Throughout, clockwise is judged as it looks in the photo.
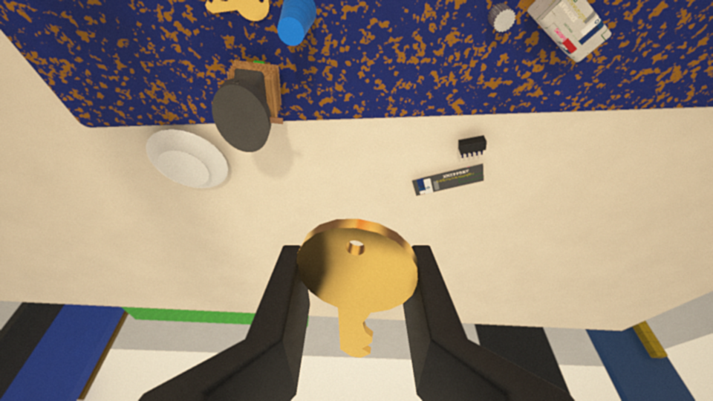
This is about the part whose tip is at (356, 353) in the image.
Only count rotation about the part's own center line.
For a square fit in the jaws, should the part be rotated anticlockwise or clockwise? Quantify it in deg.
Anticlockwise, 9 deg
